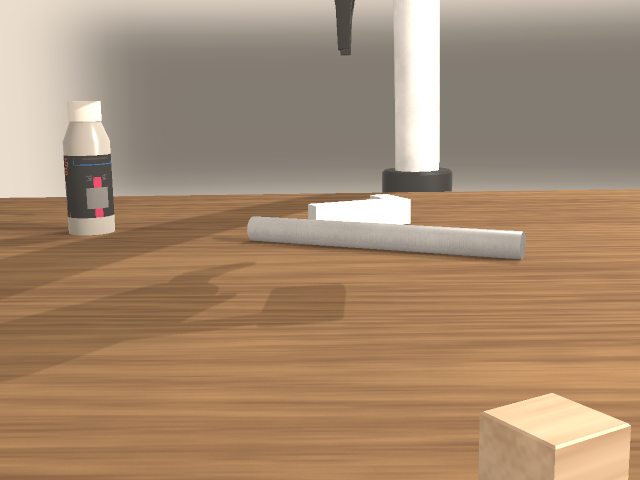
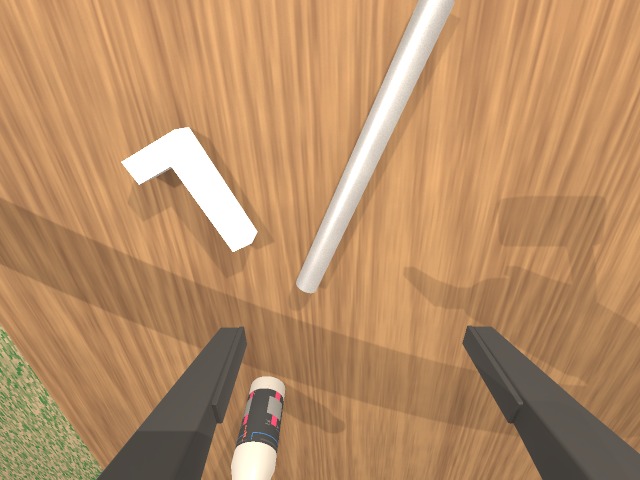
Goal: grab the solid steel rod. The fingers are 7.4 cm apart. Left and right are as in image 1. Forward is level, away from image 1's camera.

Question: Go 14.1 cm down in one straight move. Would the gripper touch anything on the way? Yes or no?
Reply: No
